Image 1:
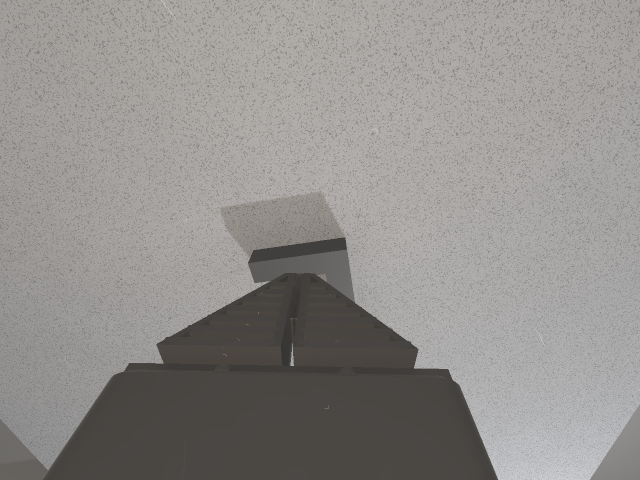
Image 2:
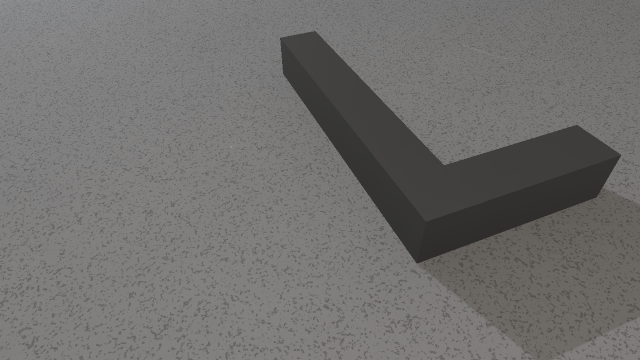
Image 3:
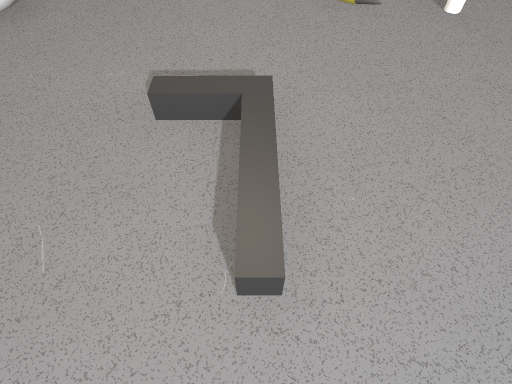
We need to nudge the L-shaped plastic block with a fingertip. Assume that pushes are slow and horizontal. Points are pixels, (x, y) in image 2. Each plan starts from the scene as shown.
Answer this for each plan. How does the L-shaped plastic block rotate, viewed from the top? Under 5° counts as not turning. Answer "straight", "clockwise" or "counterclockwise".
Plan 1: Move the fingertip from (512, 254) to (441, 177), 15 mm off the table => straight
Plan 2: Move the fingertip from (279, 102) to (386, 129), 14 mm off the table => clockwise
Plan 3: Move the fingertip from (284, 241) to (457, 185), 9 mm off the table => counterclockwise
